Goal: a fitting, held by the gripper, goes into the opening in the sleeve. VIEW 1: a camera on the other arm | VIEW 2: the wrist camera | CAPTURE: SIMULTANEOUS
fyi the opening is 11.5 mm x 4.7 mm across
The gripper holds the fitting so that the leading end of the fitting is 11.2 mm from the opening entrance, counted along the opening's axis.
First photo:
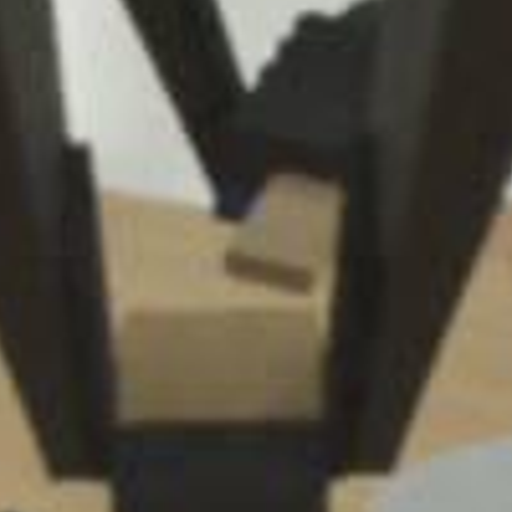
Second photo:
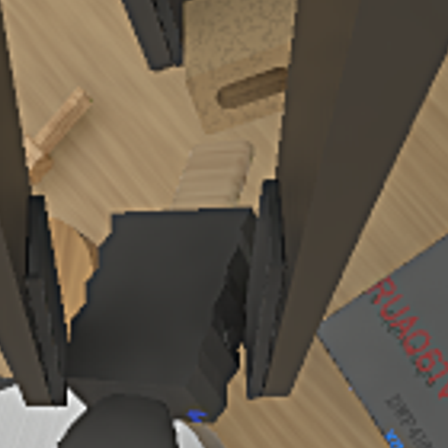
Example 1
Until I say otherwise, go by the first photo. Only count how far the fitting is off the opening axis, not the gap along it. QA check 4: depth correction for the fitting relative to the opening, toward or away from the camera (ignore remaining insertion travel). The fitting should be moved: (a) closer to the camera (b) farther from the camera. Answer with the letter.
b

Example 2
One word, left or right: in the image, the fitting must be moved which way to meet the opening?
left

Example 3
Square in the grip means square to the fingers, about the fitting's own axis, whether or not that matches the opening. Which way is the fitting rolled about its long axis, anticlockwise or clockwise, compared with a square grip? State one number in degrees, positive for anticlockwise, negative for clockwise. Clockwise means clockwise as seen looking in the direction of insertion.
+24
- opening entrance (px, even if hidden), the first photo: (219, 361)
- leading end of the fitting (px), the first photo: (267, 273)
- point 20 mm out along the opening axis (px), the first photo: (219, 240)
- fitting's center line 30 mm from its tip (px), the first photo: (359, 122)
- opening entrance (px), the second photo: (254, 88)
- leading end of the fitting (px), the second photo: (223, 148)
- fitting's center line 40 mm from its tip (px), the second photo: (136, 392)
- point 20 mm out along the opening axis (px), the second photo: (262, 195)
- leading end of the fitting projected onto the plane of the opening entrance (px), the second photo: (220, 90)
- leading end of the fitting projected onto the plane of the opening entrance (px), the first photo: (270, 344)
